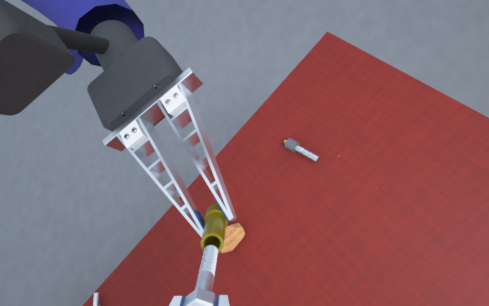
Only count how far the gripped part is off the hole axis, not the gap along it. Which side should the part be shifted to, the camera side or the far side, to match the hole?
The camera side, 3 mm.
